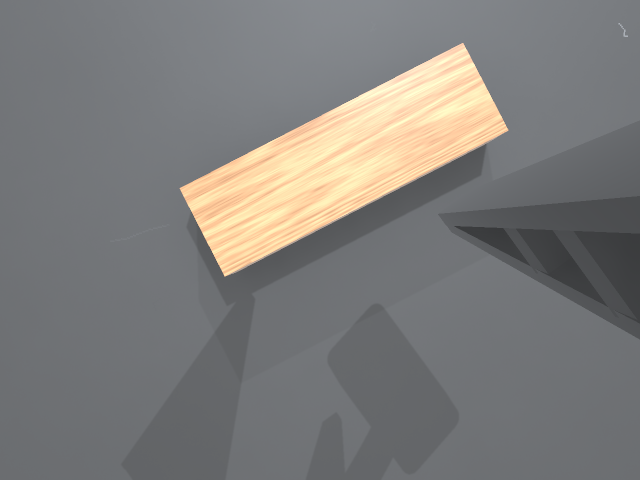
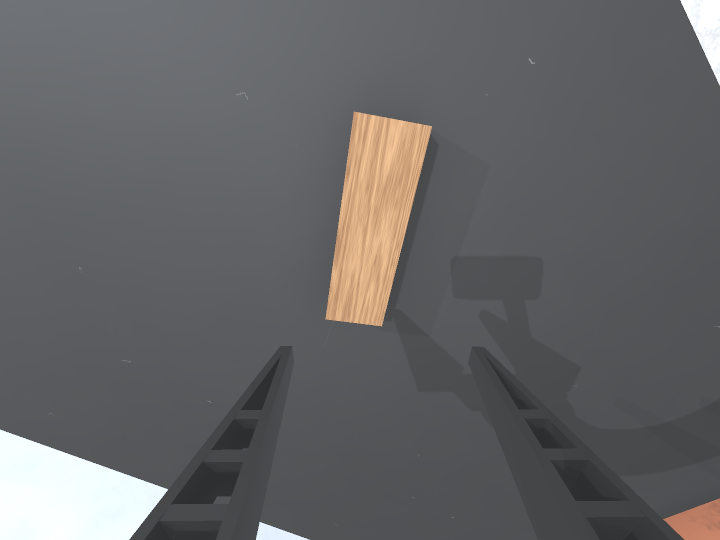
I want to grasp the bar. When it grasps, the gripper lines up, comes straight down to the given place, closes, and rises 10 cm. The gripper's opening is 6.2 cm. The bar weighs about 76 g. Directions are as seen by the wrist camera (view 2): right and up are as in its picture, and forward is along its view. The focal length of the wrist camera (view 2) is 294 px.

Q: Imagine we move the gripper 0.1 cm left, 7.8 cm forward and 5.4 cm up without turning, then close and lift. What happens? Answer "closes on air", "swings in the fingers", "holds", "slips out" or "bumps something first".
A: closes on air

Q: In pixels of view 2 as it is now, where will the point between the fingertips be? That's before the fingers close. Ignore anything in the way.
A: (370, 231)

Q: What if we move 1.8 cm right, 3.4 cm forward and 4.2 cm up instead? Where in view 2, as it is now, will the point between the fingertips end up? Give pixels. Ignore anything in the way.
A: (415, 244)

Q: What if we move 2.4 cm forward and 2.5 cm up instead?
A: (377, 281)

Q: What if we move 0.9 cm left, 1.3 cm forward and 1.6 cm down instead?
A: (357, 386)

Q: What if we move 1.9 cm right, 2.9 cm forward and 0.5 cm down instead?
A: (419, 347)
